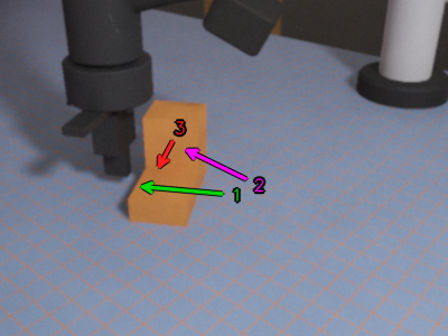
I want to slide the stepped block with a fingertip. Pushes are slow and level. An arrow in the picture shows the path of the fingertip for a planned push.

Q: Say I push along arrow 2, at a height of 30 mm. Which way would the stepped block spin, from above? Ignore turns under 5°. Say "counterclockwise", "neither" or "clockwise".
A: counterclockwise
